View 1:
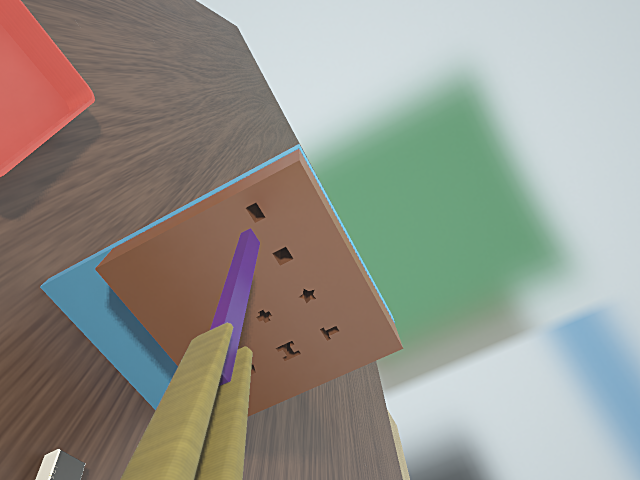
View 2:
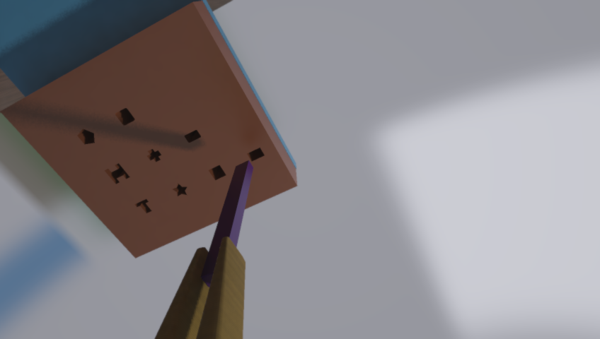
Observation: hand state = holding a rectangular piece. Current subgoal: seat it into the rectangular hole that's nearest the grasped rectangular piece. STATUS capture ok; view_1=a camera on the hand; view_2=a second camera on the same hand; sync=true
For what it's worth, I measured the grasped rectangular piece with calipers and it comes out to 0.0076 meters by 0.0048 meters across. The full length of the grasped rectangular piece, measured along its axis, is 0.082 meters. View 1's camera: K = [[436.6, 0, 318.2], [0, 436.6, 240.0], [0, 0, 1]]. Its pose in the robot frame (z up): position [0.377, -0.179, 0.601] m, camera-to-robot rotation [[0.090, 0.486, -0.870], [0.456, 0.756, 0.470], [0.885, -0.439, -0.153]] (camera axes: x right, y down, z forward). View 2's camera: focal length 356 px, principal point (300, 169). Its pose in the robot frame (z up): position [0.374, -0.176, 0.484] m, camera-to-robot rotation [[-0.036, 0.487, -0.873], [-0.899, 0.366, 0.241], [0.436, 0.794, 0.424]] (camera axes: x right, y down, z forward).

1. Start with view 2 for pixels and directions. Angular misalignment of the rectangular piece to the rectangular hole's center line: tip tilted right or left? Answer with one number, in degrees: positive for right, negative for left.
1
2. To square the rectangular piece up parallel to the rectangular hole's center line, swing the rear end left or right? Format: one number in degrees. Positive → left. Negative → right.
-1
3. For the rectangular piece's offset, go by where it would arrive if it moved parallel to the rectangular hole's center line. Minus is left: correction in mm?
5 mm
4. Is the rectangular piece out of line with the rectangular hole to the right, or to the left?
left
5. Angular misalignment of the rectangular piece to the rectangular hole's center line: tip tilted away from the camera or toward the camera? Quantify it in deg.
away, 1°
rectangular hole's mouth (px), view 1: (255, 212)
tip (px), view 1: (250, 237)
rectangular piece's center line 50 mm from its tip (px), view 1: (232, 304)
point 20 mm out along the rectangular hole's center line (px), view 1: (251, 230)
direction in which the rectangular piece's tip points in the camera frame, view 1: [-0.03, -0.43, 0.90]
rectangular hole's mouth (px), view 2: (255, 154)
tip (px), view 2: (244, 166)
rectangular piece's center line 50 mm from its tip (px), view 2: (230, 221)
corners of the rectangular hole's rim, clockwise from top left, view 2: (246, 153), (260, 147), (264, 155), (251, 161)
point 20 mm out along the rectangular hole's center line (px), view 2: (253, 170)
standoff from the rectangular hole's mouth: 17 mm
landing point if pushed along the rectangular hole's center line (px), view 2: (247, 153)
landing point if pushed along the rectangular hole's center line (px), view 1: (254, 222)
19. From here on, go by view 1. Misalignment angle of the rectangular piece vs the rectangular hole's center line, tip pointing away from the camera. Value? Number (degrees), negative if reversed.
-1
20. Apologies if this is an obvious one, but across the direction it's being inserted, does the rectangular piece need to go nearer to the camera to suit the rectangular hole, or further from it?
nearer
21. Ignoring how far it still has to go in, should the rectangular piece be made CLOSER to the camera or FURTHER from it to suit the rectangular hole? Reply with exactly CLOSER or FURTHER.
CLOSER
